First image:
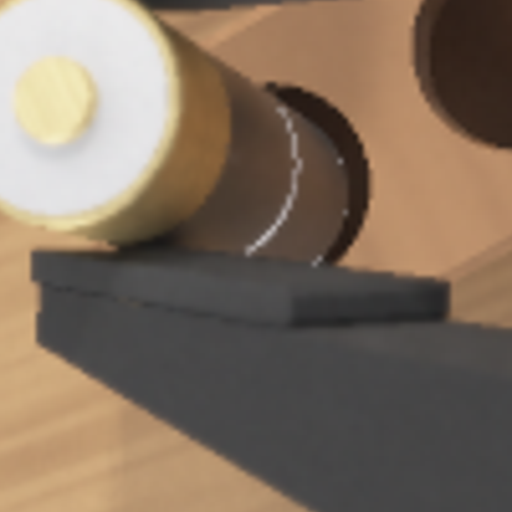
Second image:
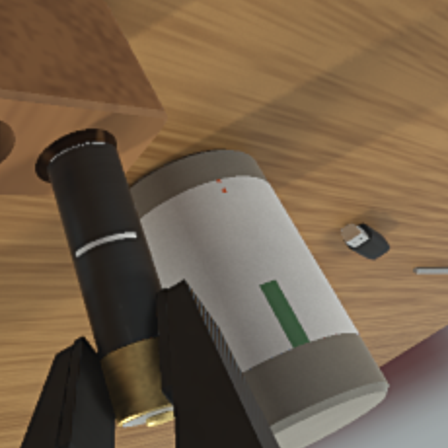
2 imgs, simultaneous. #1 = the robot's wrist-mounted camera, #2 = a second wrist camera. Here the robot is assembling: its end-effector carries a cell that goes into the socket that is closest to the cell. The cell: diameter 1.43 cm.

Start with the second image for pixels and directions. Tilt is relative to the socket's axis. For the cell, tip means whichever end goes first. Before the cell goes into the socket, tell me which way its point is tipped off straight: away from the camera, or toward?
Toward
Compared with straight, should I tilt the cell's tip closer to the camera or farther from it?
Farther from the camera.
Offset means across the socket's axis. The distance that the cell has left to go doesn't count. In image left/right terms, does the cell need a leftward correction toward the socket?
Yes
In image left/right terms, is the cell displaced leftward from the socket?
No
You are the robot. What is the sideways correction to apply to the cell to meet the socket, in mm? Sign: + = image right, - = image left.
-1 mm
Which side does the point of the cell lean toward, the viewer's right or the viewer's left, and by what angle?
The viewer's right, 6°
